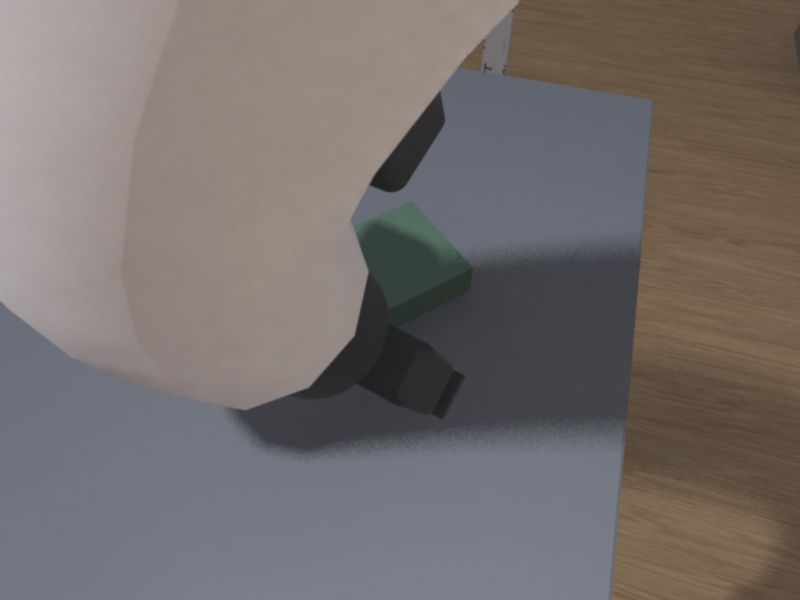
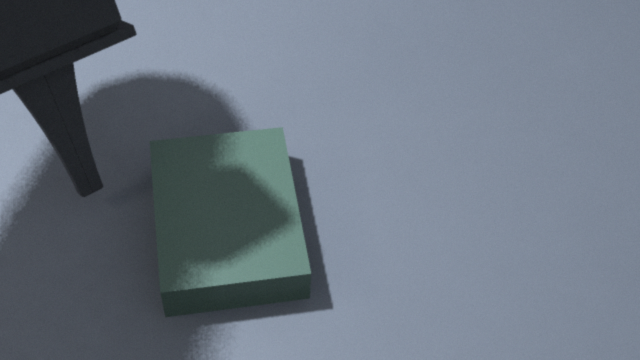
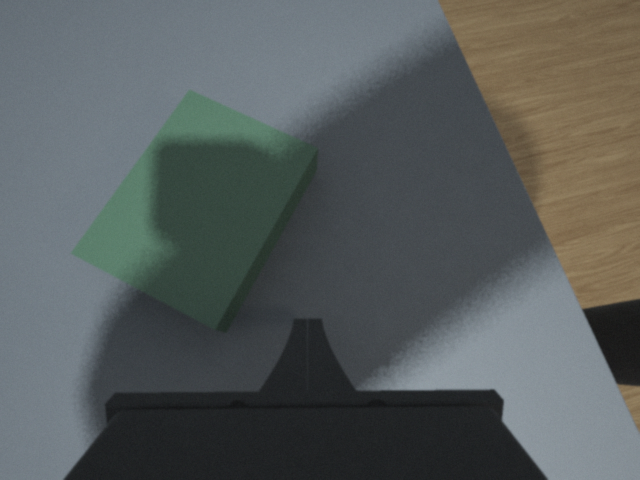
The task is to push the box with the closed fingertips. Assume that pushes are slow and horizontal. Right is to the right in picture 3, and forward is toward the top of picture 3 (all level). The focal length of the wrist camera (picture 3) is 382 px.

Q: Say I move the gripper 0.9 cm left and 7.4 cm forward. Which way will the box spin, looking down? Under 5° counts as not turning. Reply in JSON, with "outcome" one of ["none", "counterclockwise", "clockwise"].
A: {"outcome": "counterclockwise"}
